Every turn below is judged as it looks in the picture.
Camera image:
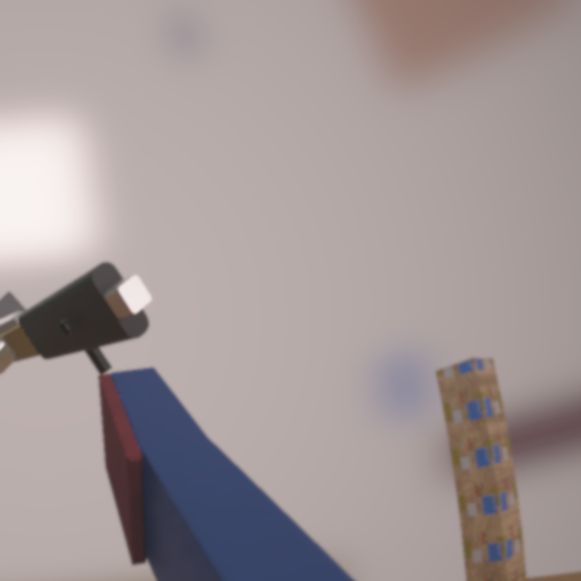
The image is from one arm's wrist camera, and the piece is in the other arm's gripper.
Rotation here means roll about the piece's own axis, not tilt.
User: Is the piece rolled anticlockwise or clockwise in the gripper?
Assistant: clockwise
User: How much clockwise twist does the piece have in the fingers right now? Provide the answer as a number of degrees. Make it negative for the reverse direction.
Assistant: 8
